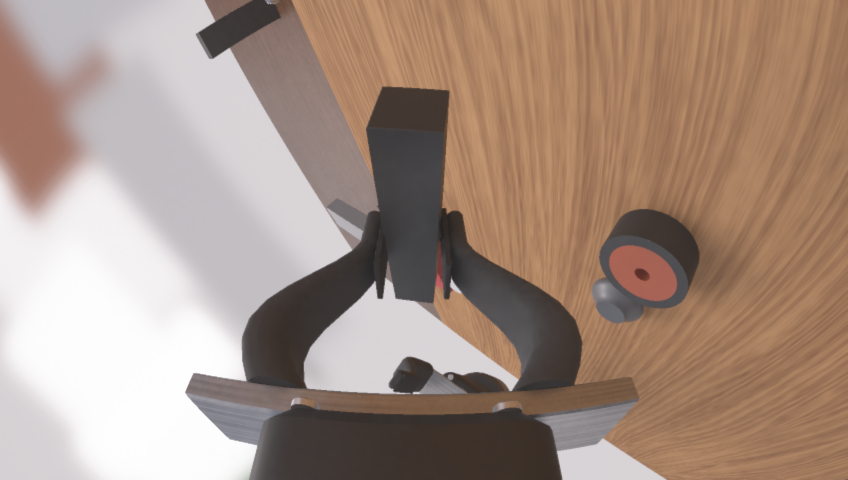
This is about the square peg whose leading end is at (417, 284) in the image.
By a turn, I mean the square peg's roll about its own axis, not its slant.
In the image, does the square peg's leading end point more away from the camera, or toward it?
Away
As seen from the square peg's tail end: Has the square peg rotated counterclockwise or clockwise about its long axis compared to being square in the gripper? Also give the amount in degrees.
7 degrees clockwise
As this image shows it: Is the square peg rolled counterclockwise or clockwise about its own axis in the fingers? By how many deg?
7 degrees clockwise
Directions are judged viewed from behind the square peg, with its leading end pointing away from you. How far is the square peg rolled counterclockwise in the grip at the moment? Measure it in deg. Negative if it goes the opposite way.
-7
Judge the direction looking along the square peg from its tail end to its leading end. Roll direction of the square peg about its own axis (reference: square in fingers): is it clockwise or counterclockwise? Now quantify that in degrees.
7 degrees clockwise
